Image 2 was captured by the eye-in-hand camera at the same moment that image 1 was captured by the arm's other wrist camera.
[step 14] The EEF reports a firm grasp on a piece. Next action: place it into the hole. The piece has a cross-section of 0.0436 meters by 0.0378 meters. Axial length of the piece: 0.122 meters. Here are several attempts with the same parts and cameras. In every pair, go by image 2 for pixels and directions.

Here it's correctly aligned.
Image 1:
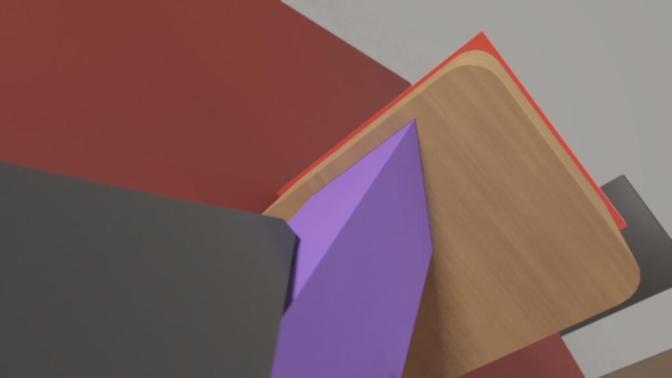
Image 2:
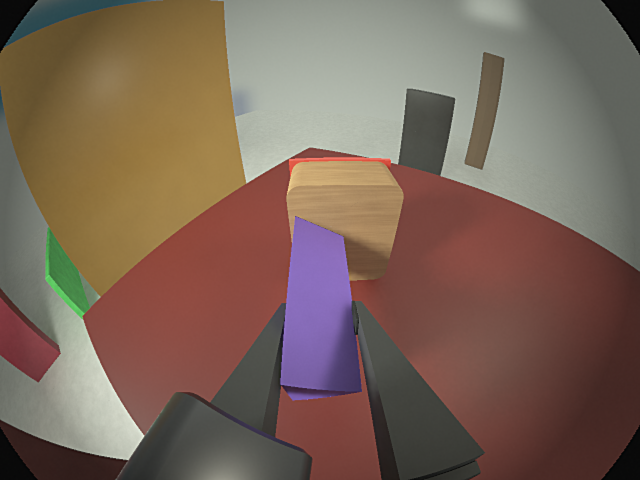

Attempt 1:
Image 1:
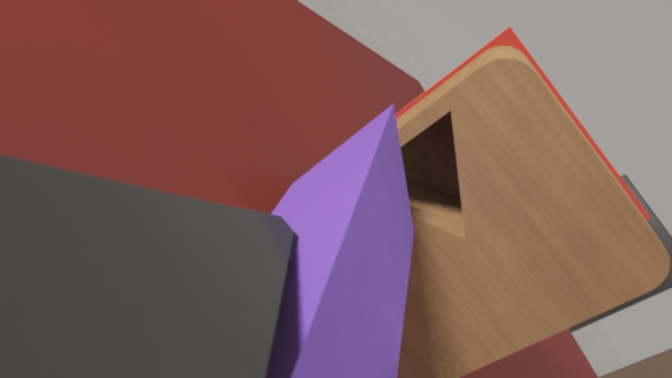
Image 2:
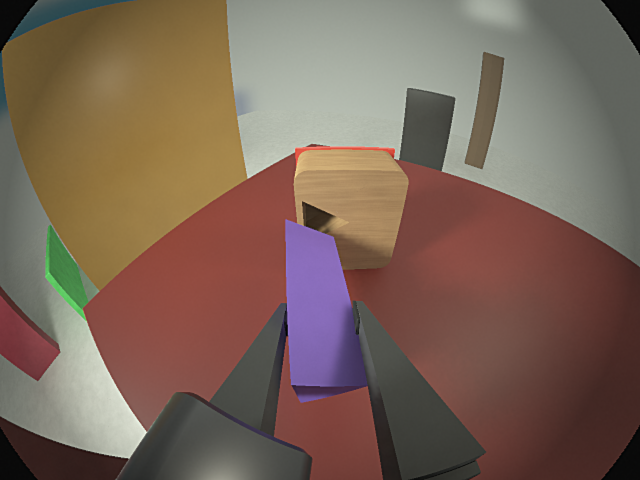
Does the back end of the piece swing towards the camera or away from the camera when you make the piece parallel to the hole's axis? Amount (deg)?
2 degrees away
